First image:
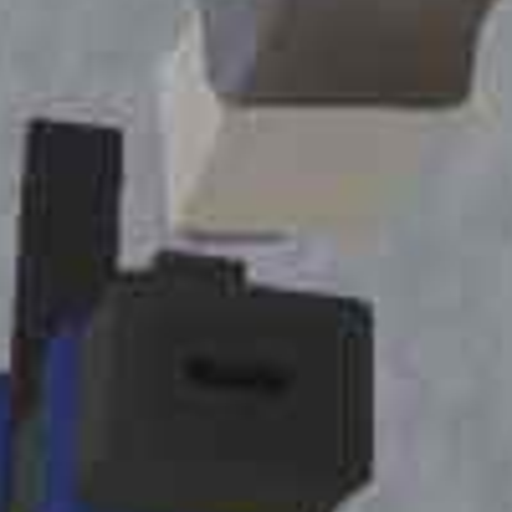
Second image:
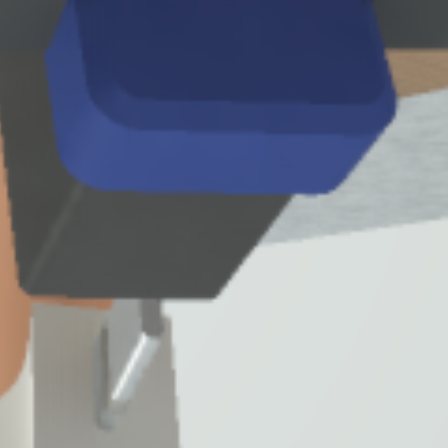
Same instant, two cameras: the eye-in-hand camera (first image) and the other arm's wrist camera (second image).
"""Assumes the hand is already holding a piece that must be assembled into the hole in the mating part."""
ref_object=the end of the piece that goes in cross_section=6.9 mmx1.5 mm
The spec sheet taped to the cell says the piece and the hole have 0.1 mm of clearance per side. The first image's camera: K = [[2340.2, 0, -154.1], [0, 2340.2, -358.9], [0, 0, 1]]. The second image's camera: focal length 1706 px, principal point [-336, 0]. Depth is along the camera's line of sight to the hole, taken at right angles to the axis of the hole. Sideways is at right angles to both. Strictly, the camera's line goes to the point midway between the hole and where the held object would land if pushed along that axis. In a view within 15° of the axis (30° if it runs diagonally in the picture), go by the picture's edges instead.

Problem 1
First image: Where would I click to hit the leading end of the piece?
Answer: [231, 233]
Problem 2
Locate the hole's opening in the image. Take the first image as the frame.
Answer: [243, 373]
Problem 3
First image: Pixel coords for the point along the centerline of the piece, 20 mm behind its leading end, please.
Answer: [286, 109]
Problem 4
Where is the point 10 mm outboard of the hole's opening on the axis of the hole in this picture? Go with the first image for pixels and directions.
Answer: [279, 332]
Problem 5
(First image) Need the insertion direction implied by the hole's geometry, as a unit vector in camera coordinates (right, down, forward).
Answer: [-0.08, 0.53, 0.85]
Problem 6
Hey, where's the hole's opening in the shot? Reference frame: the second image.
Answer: [101, 167]
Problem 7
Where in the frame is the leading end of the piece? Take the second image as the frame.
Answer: [150, 292]
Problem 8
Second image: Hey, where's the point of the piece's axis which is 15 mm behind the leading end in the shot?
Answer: [103, 388]
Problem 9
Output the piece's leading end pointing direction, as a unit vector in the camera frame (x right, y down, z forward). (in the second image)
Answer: [0.01, -0.61, -0.79]
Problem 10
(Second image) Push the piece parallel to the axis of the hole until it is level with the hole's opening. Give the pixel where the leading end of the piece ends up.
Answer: [199, 218]
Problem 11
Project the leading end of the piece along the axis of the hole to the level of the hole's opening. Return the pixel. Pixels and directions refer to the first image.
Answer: [195, 283]
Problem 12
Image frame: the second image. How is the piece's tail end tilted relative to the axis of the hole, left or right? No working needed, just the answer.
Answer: right
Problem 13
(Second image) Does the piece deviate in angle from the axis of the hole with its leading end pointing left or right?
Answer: left
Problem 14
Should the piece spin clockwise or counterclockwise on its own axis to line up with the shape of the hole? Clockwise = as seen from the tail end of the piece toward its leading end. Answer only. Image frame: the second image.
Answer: clockwise
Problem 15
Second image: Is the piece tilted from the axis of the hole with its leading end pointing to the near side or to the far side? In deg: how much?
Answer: 2° to the far side
